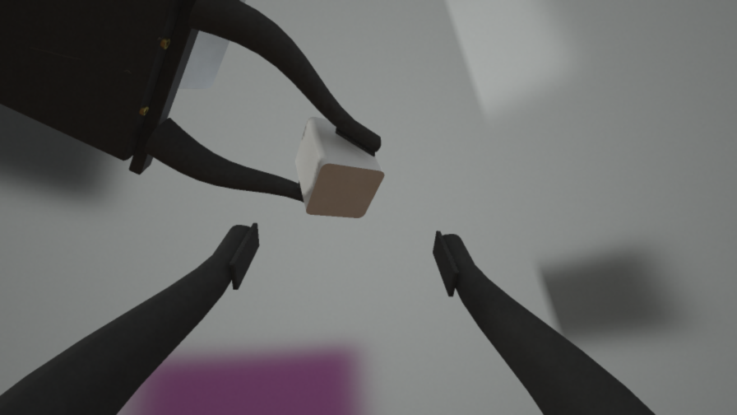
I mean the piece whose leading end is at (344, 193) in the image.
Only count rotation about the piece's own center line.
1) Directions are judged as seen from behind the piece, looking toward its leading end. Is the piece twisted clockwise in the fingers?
yes
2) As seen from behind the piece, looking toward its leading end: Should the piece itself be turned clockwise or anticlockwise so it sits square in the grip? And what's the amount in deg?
anticlockwise, 14 deg
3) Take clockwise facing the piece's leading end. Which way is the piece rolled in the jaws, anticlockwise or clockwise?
anticlockwise
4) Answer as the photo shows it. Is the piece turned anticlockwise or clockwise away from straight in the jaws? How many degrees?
anticlockwise, 14 deg
